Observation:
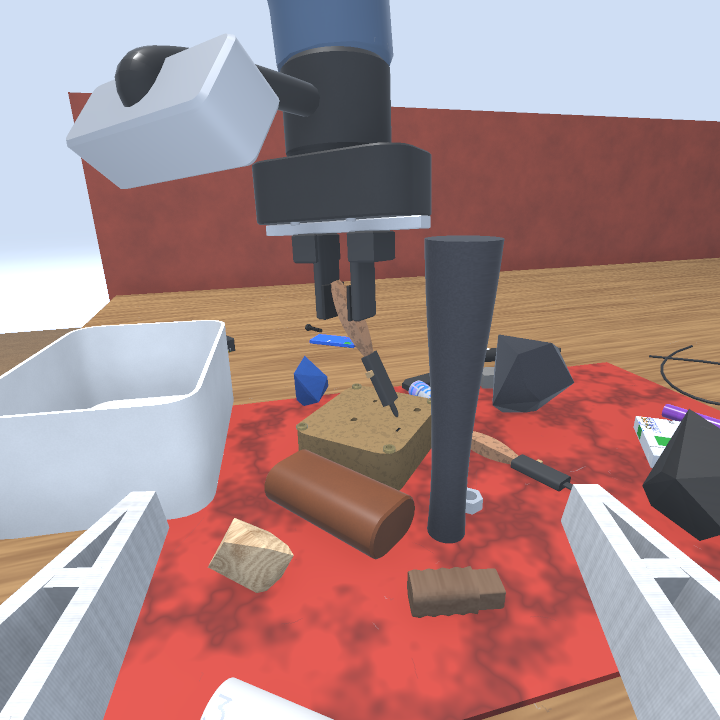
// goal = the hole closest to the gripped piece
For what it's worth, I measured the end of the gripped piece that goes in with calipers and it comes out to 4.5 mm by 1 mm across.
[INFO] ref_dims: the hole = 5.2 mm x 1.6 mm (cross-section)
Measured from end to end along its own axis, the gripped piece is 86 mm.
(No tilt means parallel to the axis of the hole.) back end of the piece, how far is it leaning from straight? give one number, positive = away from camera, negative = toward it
+12°
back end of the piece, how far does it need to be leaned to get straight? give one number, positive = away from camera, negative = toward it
-12°
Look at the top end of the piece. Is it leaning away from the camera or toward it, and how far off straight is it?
Away from the camera, 12 degrees
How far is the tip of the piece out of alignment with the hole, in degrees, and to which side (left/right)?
25 degrees, right
